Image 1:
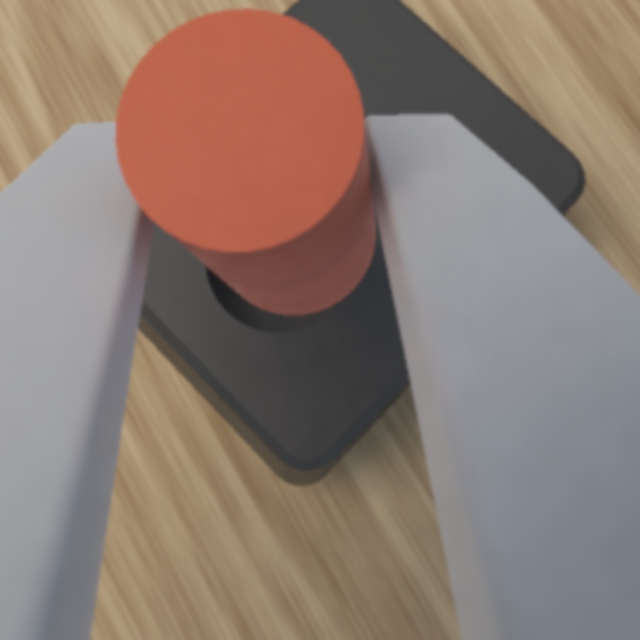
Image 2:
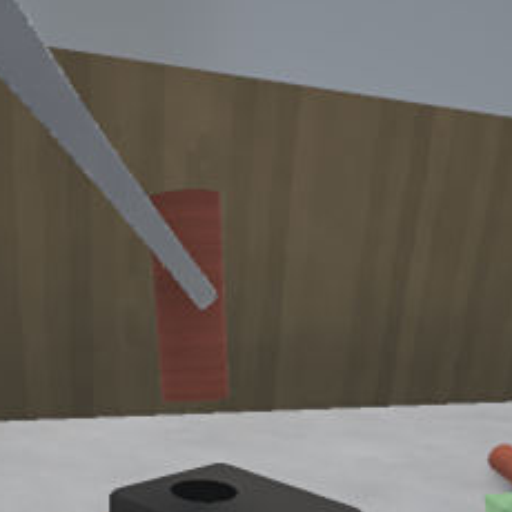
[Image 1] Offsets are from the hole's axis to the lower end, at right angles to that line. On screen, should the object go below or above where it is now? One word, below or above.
above
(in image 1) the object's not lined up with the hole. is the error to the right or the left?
to the right
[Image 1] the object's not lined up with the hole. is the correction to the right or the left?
to the left
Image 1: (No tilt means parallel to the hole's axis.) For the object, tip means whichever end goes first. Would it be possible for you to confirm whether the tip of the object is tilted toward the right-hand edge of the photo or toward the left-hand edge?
It is tilted toward the right-hand edge.
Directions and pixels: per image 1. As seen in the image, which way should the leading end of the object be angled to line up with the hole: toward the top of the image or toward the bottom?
bottom
